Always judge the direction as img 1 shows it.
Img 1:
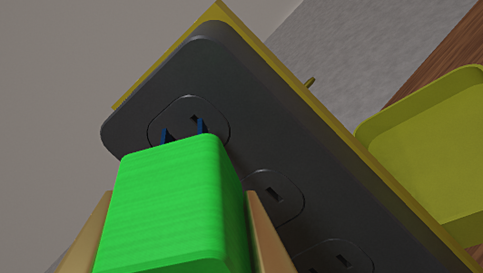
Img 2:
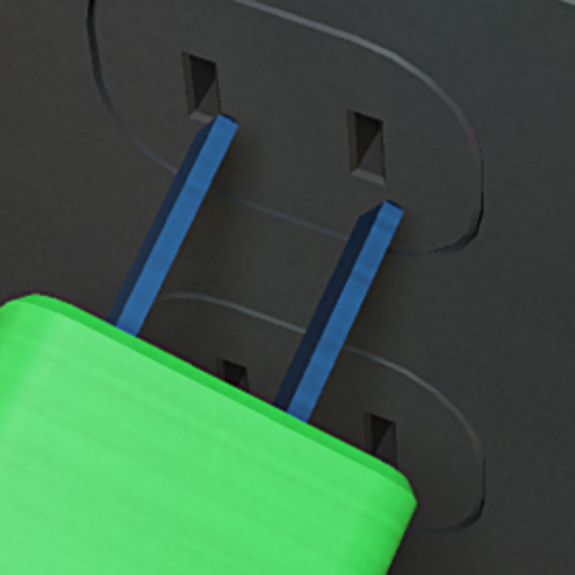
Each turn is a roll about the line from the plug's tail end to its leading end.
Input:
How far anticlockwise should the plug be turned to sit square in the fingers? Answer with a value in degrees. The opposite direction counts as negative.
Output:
-21
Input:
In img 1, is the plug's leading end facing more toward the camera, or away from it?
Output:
Away
